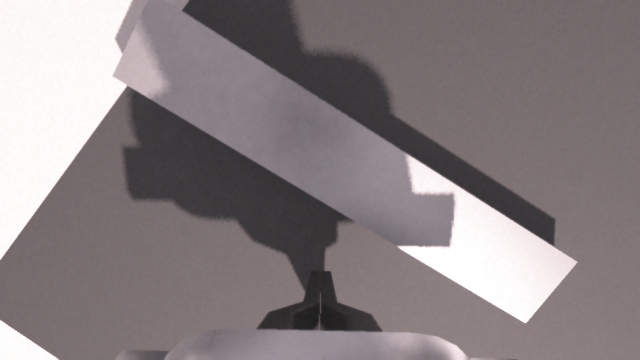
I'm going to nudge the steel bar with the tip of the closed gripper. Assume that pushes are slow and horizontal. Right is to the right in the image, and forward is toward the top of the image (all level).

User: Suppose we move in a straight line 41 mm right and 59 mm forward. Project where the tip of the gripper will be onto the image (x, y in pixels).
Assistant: [425, 160]

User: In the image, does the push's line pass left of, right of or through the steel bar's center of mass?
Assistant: Right of it

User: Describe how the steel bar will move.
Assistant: It slides, and turns counterclockwise by about 25° (seen from above).
